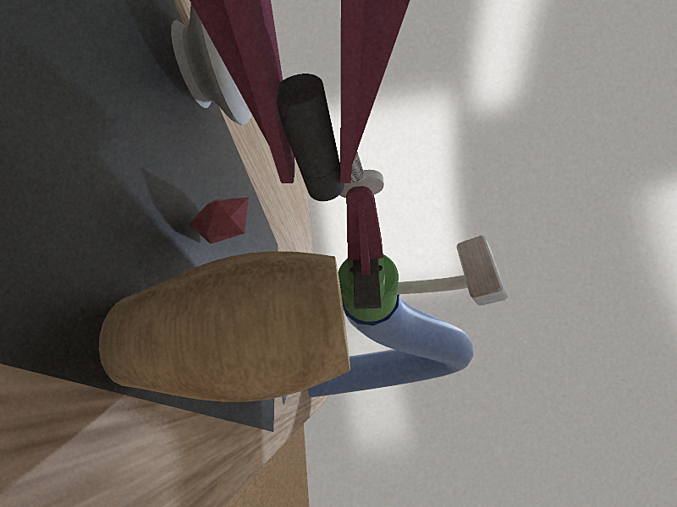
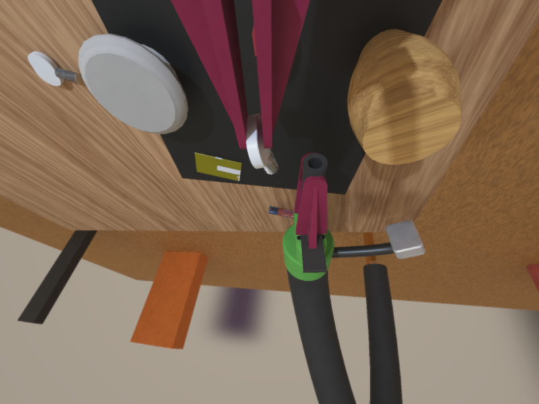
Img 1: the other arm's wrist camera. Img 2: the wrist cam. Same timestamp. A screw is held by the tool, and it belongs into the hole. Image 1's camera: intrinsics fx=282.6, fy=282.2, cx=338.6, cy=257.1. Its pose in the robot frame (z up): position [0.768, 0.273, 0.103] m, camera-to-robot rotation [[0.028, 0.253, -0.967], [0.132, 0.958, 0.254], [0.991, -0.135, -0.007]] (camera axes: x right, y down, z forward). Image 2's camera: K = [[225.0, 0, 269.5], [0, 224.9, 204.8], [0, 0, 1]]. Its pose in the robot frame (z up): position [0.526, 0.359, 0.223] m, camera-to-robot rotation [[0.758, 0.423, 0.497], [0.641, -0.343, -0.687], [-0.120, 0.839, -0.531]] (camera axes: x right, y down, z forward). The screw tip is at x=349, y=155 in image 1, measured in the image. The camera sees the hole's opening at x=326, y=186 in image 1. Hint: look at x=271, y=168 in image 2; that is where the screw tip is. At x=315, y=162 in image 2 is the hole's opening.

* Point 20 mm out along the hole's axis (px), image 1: x=333, y=211
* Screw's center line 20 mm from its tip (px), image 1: x=356, y=175
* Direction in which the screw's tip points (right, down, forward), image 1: [-0.25, -0.31, -0.92]
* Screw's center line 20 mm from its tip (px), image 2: x=263, y=152
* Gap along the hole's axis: 10.8 mm
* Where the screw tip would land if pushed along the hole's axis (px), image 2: x=273, y=177
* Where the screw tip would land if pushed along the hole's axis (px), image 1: x=347, y=139
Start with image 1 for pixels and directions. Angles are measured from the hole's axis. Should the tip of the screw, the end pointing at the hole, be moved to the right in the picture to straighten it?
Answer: Yes
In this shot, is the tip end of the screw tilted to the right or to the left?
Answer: It's tilted to the left.
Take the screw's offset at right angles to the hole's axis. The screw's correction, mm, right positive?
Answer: -16.0 mm
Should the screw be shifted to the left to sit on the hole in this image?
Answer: Yes
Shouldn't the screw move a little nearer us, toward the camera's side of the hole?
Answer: Yes
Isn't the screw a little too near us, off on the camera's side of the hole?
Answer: No
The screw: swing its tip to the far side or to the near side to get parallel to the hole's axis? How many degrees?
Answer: Far side, 9°
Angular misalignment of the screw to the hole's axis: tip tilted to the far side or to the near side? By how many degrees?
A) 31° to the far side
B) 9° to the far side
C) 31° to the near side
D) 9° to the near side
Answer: D
